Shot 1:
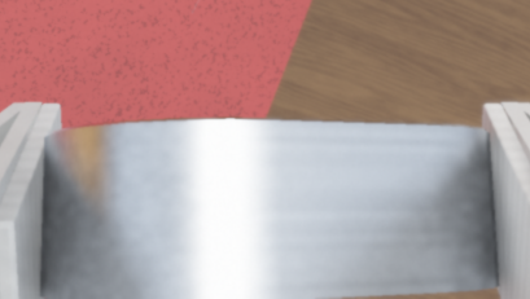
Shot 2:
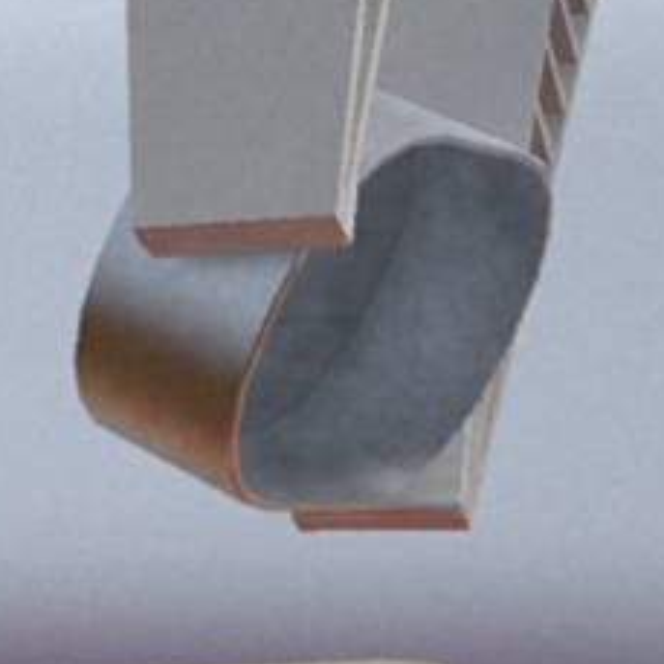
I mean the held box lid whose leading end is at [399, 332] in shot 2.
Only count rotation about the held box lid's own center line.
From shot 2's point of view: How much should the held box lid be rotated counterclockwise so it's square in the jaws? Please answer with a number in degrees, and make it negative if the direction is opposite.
-28
